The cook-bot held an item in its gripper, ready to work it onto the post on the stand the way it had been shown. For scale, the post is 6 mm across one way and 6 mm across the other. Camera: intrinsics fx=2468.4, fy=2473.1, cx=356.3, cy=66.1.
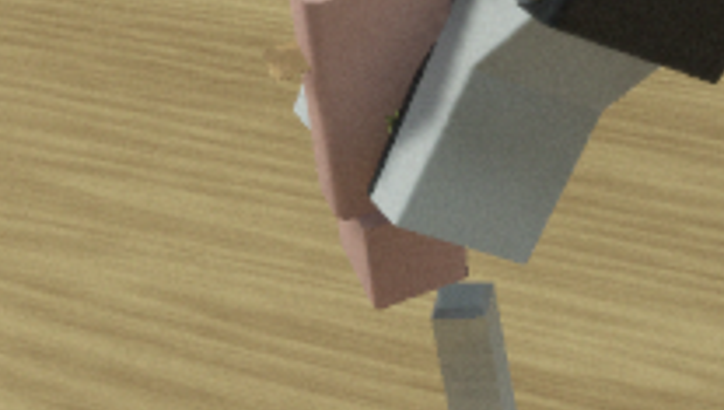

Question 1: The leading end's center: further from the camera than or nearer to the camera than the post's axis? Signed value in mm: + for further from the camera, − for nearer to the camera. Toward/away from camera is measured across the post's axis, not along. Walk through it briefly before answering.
Leading end at x=404, y=259, post at x=461, y=294
Gap along the axis ≈ 4.7 mm
Pushed straight on, it lands at x=411, y=294
Its miss has a component of 9.7 px further from the camera
Scale that way ≈ 5.65 px/mm
Offset = 9.7 / 5.65 = 1.7 mm
So: 1.7

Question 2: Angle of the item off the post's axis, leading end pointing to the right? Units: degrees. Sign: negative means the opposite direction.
-3

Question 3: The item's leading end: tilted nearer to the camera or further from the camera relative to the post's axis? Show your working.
Leading end at x=404, y=259
30 mm back along its center line: x=379, y=64
If it were straight, that would be at x=355, y=17
The difference has a component of 41.3 px nearer to the camera
At about 5.19 px/mm, that's 41.3 / 5.19 = 8.0 mm
Its tail end leans asin(8.0 / 30) = 15° that way, so its leading end points further from the camera
So: further

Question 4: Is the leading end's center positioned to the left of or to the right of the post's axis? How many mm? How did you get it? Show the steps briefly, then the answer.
Leading end at x=404, y=259, post at x=461, y=294
Gap along the axis ≈ 4.7 mm
Pushed straight on, it lands at x=411, y=294
Its miss has a component of 49.0 px to the left
Scale that way ≈ 9.43 px/mm
Offset = 49.0 / 9.43 = 5.2 mm
So: left, 5.2 mm

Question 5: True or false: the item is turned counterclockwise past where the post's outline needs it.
True
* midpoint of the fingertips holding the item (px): x=403, y=183
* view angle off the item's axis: 39°
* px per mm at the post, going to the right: 9.5
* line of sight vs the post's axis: 53°
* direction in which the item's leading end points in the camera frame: [0.09, 0.68, 0.72]
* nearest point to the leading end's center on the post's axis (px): x=454, y=259
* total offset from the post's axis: 5.5 mm
